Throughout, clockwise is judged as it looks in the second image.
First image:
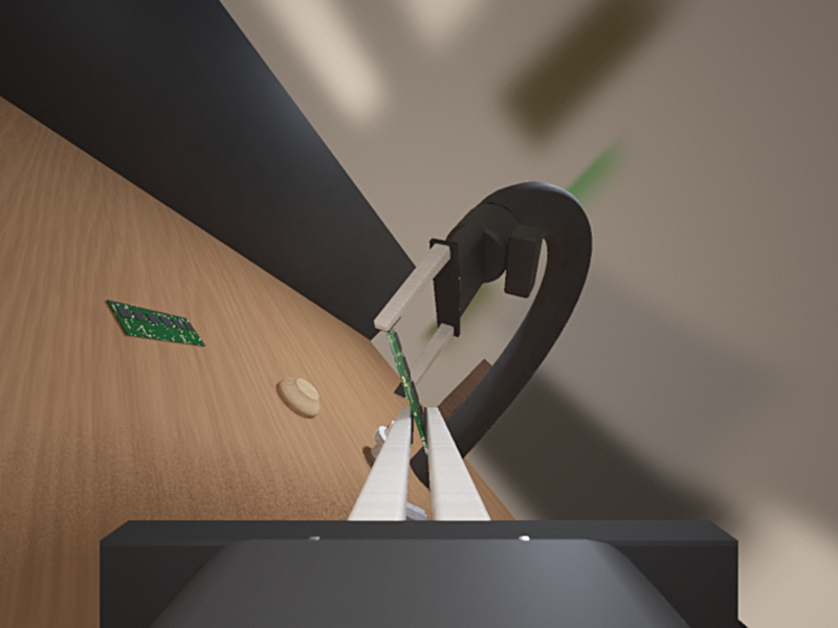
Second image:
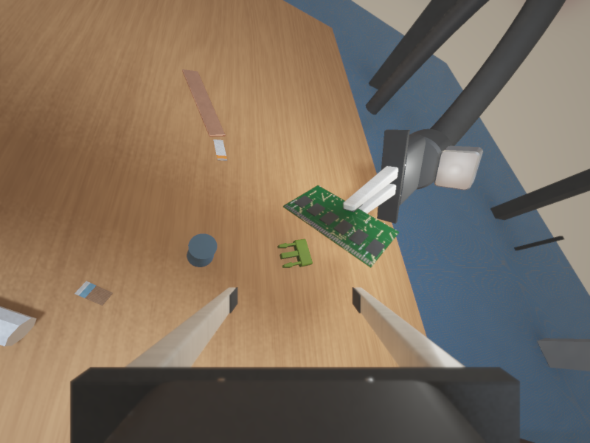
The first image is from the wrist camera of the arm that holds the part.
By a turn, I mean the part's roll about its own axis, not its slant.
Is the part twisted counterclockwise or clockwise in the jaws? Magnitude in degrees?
Clockwise, 18°
